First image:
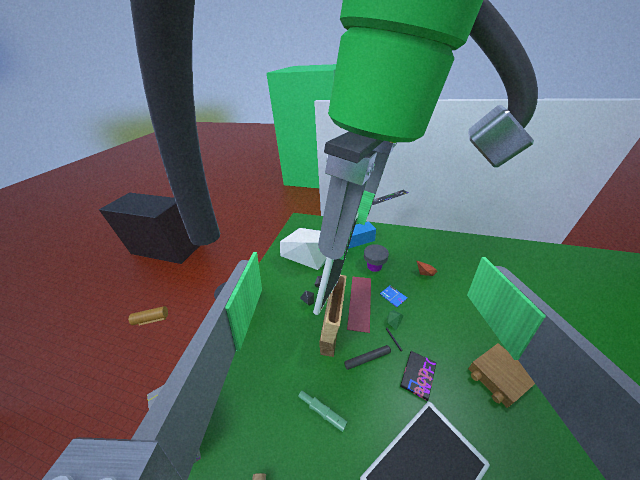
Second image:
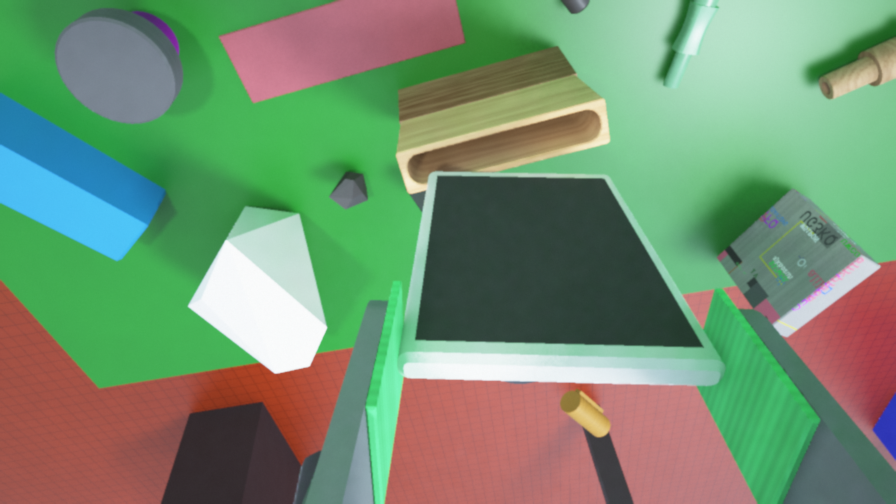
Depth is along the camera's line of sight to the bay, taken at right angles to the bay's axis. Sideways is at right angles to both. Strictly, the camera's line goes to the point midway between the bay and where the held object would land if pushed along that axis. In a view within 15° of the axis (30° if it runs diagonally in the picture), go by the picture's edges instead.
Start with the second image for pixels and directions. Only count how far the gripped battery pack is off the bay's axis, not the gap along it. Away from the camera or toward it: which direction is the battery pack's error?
Away from the camera.

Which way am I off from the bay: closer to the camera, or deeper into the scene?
Deeper into the scene.

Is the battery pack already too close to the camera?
No

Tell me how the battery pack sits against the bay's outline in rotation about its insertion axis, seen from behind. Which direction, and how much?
Clockwise, 15.0 degrees

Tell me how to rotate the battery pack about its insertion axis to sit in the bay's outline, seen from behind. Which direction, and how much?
Counterclockwise, 15.0 degrees

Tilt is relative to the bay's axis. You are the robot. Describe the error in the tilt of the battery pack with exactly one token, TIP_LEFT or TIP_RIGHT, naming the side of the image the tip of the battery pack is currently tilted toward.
TIP_RIGHT

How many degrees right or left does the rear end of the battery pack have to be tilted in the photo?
3.6° right.

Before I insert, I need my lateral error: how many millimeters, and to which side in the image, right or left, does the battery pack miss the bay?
0.9 mm, right

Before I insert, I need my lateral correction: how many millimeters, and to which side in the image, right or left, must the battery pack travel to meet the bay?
0.9 mm, left

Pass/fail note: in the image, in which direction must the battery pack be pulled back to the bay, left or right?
Left
